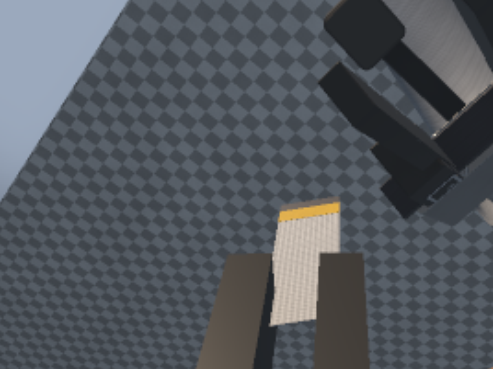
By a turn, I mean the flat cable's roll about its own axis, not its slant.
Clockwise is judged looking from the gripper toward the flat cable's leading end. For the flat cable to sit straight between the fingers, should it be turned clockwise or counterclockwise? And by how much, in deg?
9.2 deg clockwise
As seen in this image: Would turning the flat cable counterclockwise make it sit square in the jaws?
No
